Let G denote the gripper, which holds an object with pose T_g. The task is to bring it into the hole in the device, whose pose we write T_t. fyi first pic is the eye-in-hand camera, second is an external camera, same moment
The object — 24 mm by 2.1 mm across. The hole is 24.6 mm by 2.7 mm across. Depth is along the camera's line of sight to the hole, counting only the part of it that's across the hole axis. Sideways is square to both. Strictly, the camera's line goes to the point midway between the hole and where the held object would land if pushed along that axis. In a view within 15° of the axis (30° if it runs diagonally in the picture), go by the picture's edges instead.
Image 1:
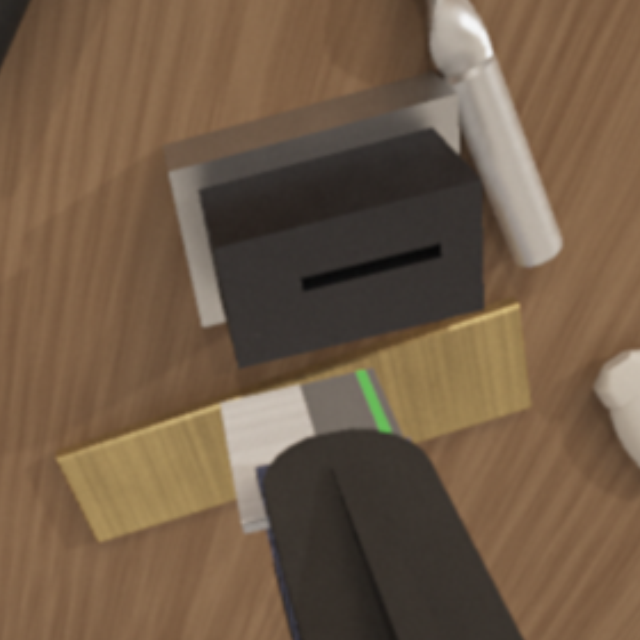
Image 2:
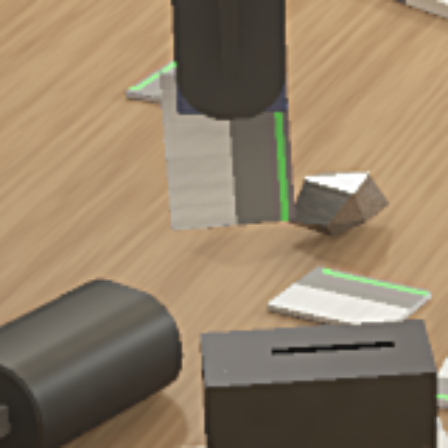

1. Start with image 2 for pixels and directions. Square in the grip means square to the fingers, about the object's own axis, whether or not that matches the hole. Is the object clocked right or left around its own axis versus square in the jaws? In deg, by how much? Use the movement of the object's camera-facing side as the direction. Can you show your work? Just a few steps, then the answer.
Across its leading end, its midline runs from [171, 229] to [295, 218]
Square in the fingers, that would run from [171, 227] to [295, 220]
So it's rolled about 4° right
Final answer: right, 4°
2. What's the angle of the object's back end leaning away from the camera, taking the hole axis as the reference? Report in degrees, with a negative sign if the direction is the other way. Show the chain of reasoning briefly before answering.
Leading end at [233, 224]
20 mm back along its center line: [226, 127]
If it were straight, that would be at [229, 128]
The difference has a component of 1.3 px away from the camera
At about 1.96 px/mm, that's 1.3 / 1.96 = 0.7 mm
Its back end leans asin(0.7 / 20) = 2° that way, so its leading end points toward the camera
Final answer: 2
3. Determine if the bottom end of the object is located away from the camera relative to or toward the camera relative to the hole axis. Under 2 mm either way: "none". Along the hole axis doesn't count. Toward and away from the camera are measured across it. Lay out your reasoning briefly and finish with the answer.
Image 2: leading end at [233, 224], hole at [333, 348]
Image 1: leading end at [296, 391], hole at [370, 267]
Let g be the gap along the axis, d the offset away from image 2's camera, and s the offset to the right in image 2
s ≈ -18.6 mm
In image 2 it looks 24.7 mm out along the axis: 0.9 g + 0.44 d + 0.01 s = 24.7
In image 1 it looks 10.3 mm out along the axis: 0.47 g - 0.81 d + 0.36 s = 10.3
Solving: g = 29.5 mm, d = -3.8 mm
Final answer: toward
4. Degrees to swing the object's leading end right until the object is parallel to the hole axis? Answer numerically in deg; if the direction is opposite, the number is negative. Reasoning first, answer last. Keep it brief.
Leading end at [233, 224]
20 mm back along its center line: [226, 127]
If it were straight, that would be at [229, 128]
The difference has a component of 2.7 px left
At about 5.24 px/mm, that's 2.7 / 5.24 = 0.5 mm
Its back end leans asin(0.5 / 20) = 1° that way, so its leading end points right
Final answer: -1
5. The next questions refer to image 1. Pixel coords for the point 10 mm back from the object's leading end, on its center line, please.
[306, 423]
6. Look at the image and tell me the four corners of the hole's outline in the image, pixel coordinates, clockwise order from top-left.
[300, 278], [441, 242], [441, 257], [302, 292]
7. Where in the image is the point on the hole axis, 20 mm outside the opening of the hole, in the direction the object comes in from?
[400, 319]
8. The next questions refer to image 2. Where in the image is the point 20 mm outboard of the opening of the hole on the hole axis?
[330, 257]
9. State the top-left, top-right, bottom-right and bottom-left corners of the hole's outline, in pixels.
[271, 349], [393, 341], [395, 347], [272, 354]
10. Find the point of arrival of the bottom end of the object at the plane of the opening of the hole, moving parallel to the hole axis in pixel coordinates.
[239, 360]
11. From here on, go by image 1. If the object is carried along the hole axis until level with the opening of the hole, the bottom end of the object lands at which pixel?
[267, 307]
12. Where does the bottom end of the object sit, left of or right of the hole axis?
left
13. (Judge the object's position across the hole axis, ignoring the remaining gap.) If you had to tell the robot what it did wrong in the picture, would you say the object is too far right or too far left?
I'd say it's too far left.
